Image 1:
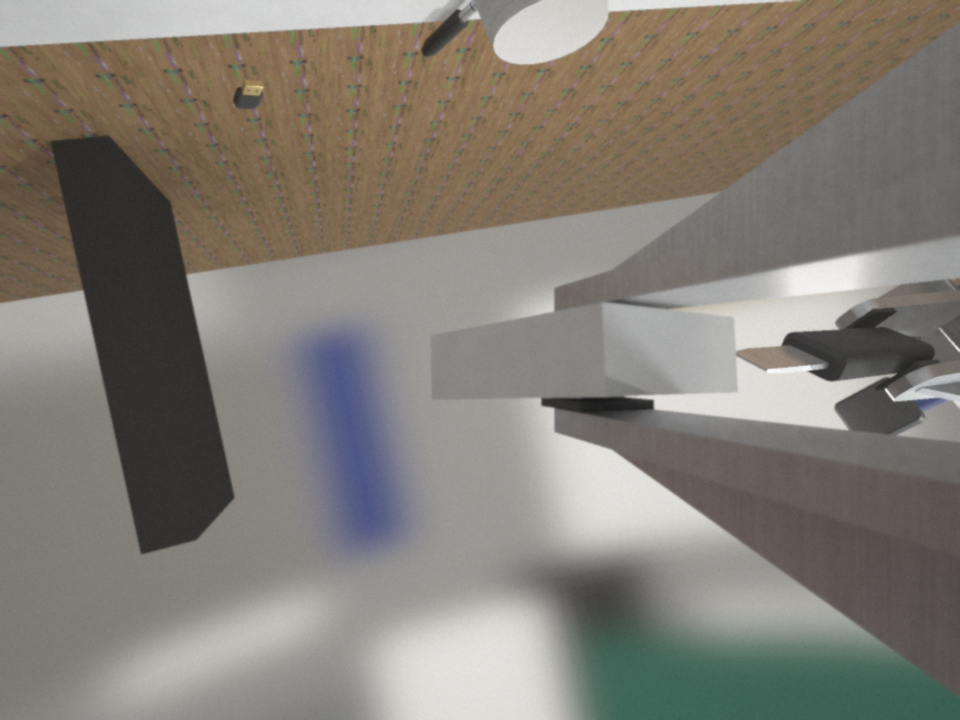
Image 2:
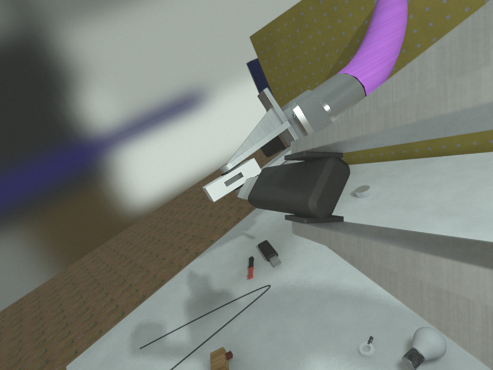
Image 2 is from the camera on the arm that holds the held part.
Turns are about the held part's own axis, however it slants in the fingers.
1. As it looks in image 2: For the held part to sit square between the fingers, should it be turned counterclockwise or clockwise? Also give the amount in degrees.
counterclockwise, 30.0 degrees
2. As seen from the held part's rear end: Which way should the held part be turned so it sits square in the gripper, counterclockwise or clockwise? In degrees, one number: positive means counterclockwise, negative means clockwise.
+30.0
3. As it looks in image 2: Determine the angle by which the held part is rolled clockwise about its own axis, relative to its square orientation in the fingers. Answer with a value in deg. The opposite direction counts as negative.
+30.0
